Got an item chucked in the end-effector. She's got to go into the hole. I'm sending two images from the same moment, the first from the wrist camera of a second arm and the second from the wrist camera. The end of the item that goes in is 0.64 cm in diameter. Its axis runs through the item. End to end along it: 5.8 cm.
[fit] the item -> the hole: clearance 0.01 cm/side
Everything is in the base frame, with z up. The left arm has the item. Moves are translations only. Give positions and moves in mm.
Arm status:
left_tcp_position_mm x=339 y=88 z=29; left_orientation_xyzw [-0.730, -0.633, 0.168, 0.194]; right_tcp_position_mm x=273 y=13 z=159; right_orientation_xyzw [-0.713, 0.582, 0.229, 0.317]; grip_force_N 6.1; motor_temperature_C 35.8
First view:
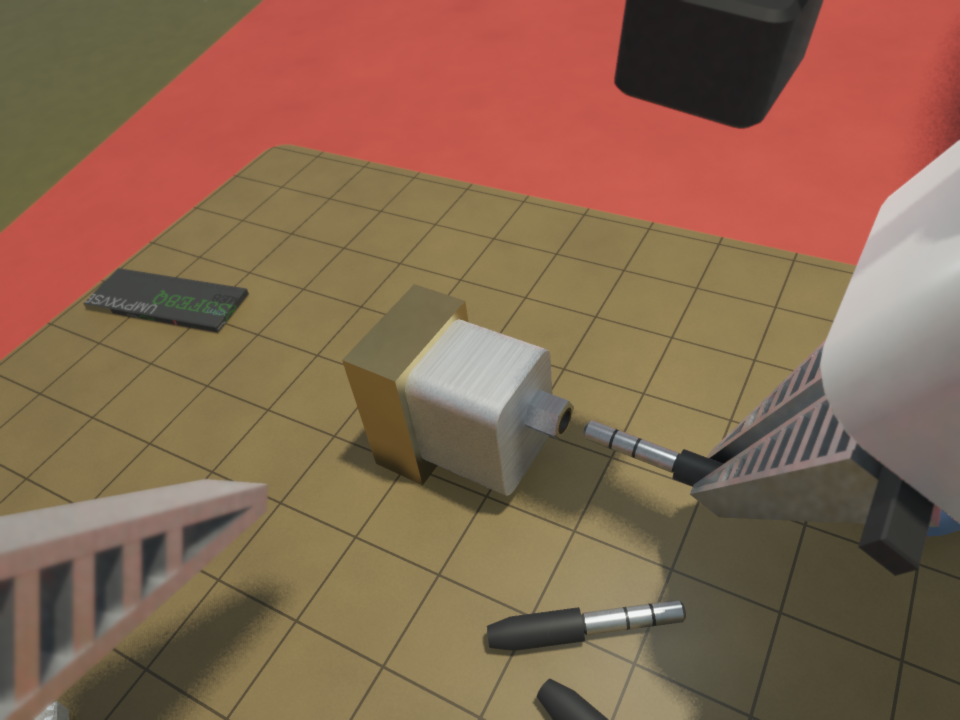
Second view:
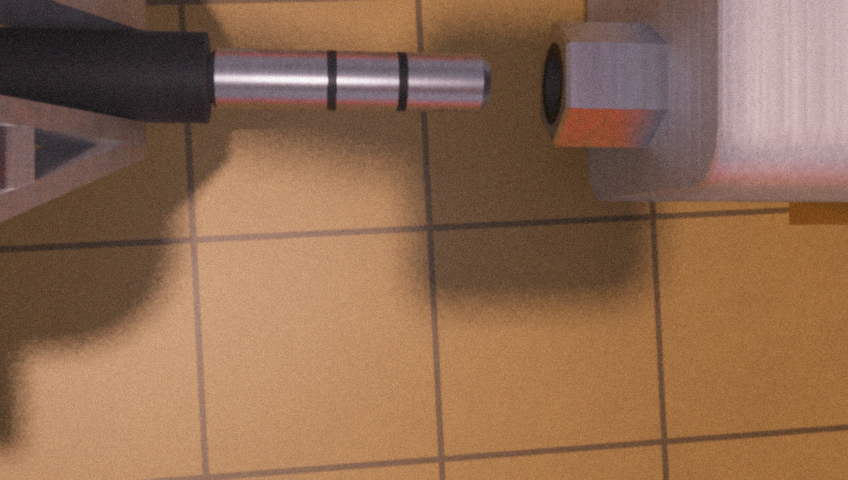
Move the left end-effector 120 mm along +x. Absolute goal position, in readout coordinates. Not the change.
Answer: x=459 y=88 z=29
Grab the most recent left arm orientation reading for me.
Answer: [-0.730, -0.633, 0.168, 0.194]
